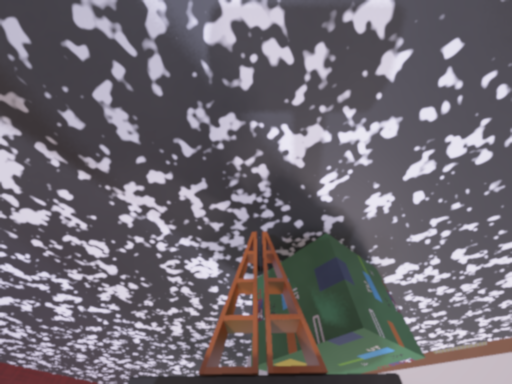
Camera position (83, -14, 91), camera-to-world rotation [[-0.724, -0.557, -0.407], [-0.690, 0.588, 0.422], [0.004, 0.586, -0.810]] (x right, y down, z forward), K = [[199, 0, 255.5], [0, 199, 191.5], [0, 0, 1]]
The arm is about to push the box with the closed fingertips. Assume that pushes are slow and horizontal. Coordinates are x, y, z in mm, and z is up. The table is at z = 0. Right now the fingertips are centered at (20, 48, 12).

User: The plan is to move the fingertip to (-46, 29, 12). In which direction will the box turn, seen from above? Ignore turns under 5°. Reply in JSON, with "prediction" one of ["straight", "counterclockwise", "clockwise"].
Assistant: {"prediction": "clockwise"}
